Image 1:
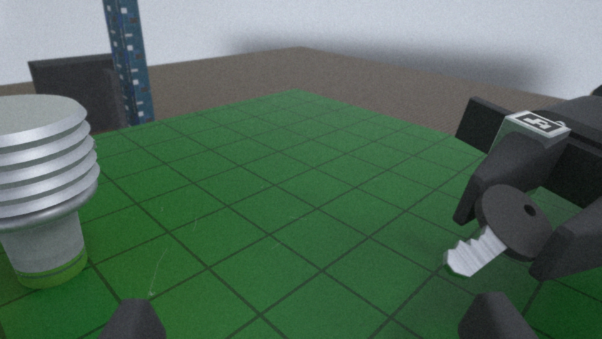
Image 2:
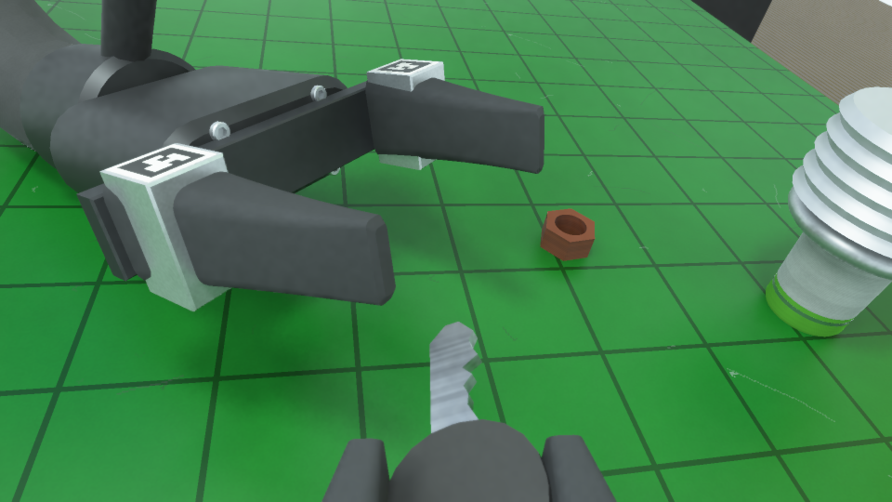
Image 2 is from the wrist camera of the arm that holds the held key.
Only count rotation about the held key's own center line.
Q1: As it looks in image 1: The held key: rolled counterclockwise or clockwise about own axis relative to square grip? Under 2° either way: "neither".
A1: clockwise
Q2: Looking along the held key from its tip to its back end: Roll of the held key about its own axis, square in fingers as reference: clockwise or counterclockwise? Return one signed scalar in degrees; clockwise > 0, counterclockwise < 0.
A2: 23
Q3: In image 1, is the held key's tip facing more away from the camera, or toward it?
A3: toward
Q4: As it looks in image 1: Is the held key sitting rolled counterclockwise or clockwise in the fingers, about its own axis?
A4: clockwise
